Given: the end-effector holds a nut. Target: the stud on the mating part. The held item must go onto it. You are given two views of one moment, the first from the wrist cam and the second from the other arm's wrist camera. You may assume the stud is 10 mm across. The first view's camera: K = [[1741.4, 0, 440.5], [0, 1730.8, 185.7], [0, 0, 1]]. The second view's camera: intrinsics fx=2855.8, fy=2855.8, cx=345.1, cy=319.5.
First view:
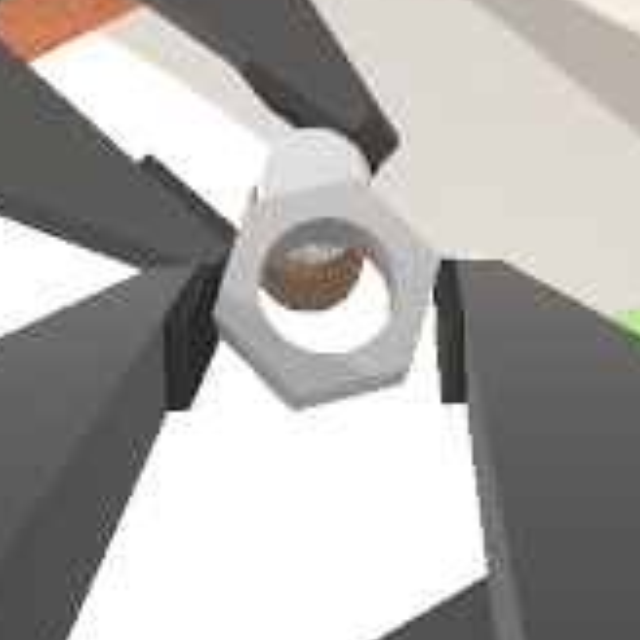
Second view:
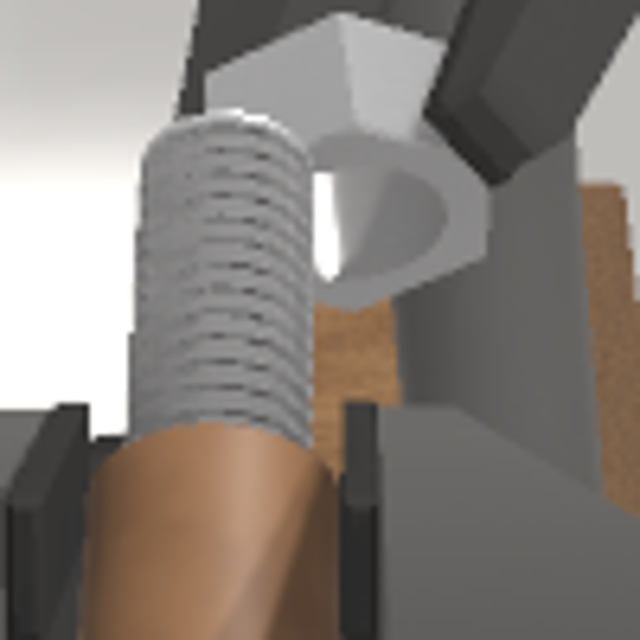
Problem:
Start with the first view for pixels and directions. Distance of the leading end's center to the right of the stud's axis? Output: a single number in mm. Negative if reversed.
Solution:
0.9

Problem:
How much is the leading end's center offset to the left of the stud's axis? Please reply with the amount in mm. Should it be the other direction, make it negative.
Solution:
-0.9

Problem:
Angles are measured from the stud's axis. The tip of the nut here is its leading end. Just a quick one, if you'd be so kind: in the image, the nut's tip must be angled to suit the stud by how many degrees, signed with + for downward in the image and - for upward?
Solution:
-8°

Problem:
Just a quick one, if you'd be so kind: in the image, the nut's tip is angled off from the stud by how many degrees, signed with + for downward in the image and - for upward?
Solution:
+8°

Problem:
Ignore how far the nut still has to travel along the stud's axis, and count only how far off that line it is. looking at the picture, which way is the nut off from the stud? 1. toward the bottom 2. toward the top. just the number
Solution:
1

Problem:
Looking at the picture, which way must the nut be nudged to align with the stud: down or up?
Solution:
Up
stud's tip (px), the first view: (313, 181)
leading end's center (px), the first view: (323, 306)
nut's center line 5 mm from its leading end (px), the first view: (326, 294)
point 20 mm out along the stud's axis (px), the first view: (316, 142)
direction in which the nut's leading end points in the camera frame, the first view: [-0.11, 0.27, 0.96]
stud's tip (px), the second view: (227, 167)
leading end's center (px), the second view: (355, 225)
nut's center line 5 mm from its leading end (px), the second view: (345, 158)
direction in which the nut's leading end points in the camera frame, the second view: [0.11, 0.82, -0.57]
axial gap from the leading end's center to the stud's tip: 3.2 mm
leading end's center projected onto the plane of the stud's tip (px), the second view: (355, 267)
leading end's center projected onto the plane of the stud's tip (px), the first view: (323, 309)

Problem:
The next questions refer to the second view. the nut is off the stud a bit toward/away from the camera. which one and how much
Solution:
away, 8.4 mm

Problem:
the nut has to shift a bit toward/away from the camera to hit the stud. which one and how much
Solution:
toward, 8.4 mm
